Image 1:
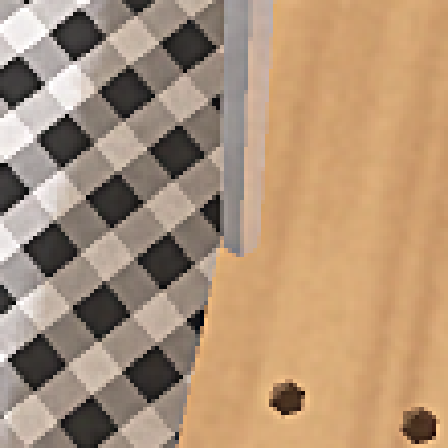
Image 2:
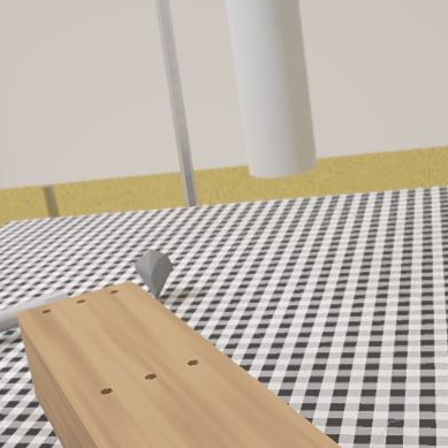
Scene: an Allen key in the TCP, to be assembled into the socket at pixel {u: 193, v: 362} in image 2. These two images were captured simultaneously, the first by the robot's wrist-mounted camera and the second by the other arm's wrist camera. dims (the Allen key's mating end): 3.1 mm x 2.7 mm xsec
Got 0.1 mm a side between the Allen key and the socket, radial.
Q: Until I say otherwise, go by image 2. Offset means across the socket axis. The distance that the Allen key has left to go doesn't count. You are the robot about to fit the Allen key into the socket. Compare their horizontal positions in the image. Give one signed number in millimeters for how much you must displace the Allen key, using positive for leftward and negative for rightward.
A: +6.1 mm

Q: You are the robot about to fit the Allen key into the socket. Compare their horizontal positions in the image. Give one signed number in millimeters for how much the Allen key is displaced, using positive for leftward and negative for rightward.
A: -6.1 mm
